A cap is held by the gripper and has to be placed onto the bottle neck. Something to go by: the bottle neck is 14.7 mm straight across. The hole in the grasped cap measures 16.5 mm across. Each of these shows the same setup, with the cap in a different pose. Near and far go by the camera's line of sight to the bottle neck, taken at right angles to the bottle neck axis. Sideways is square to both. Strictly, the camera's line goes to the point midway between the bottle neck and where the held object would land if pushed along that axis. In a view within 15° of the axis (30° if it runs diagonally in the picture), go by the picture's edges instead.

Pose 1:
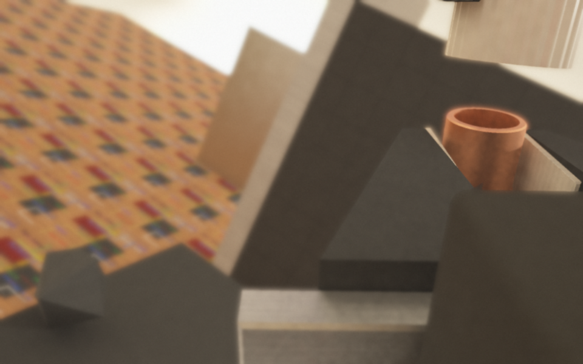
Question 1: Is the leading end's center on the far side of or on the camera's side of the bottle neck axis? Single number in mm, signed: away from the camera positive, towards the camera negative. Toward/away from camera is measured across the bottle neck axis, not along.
+1
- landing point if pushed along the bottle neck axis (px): (493, 117)
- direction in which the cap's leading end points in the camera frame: [-0.09, 0.94, 0.33]

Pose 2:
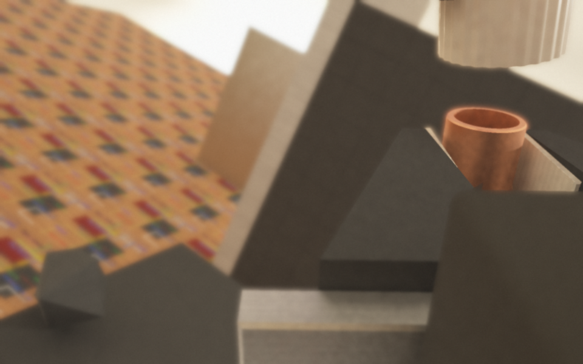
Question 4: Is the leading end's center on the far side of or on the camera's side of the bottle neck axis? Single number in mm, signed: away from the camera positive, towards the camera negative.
+2
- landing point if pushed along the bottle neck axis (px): (486, 115)
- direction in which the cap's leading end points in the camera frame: [0.13, 0.86, 0.49]

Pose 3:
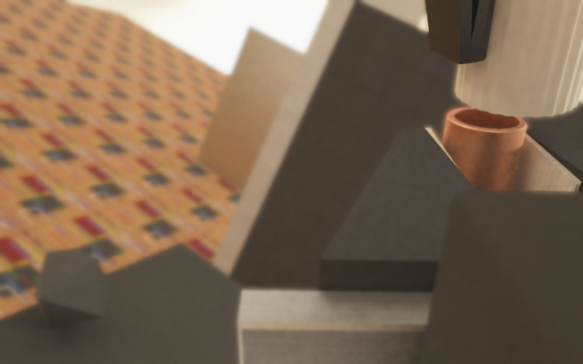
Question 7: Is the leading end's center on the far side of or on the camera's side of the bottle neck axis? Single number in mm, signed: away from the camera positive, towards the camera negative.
+4
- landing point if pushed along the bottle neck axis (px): (509, 115)
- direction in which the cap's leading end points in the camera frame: [0.05, 0.85, 0.52]

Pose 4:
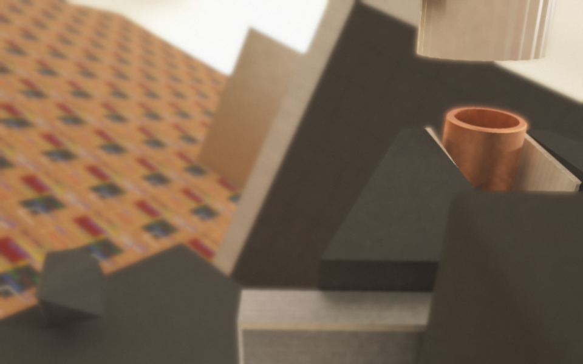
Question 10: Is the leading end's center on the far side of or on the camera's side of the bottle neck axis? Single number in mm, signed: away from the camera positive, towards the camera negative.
-2
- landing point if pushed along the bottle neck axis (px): (467, 119)
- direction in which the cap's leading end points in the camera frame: [0.01, 0.93, 0.36]

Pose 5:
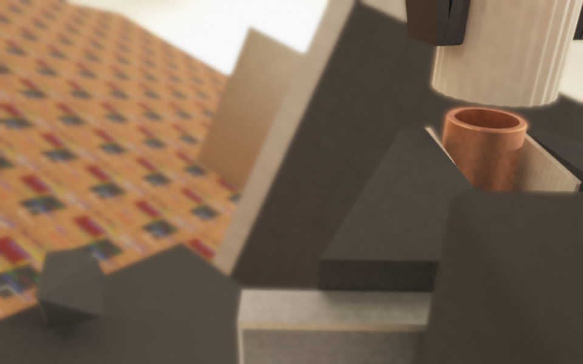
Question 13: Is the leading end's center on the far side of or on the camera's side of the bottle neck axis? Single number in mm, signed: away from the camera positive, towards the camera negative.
0
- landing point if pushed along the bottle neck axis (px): (486, 118)
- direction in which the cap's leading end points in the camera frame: [-0.01, 0.90, 0.44]

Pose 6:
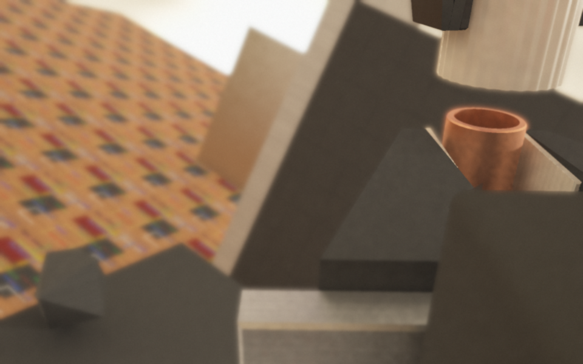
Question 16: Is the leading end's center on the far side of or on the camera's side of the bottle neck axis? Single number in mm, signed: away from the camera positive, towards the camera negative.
0
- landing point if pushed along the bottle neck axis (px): (488, 117)
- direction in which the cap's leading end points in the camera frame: [-0.01, 0.90, 0.43]

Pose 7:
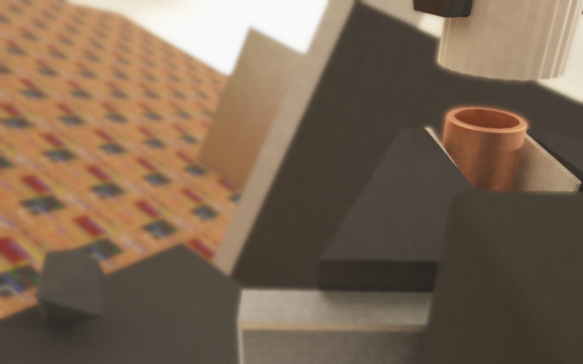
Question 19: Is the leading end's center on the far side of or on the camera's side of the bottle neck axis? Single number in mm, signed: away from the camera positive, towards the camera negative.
0
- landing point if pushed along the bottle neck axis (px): (487, 117)
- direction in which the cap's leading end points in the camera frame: [-0.01, 0.90, 0.44]

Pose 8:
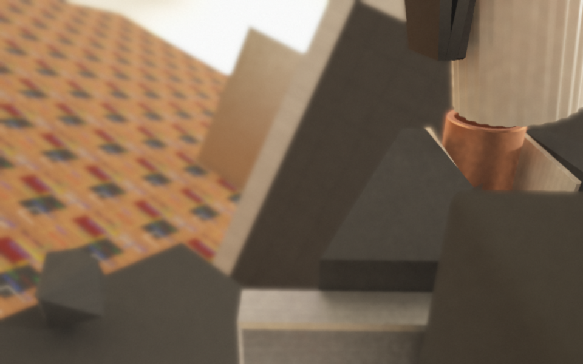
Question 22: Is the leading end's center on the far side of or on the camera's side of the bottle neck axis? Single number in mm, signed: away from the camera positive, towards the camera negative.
-1
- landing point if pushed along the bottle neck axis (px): (510, 122)
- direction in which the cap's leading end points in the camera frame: [0.19, 0.85, 0.50]
